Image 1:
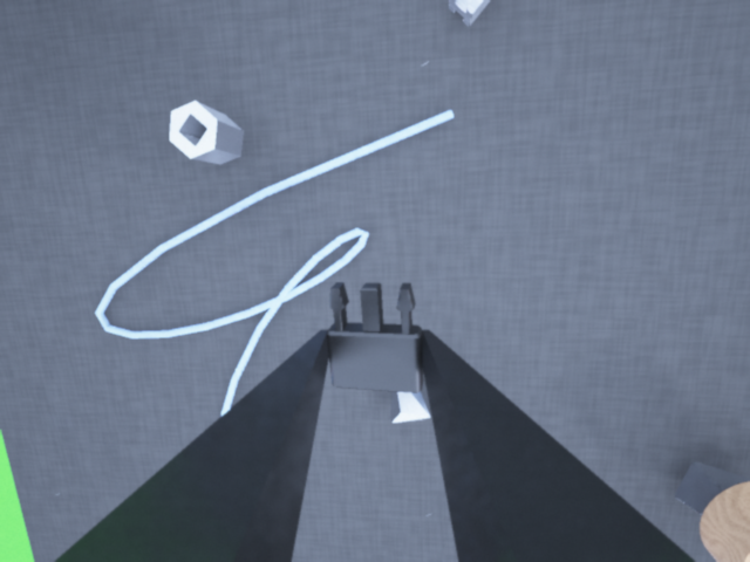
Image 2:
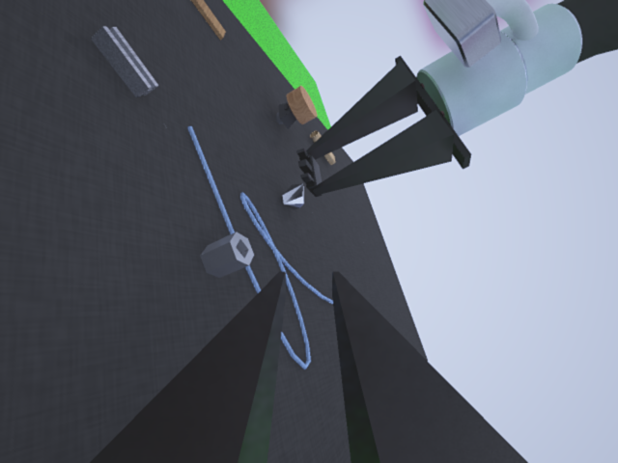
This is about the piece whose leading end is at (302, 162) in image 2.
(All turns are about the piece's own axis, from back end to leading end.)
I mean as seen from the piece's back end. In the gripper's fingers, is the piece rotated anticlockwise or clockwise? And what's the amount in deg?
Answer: 12° anticlockwise
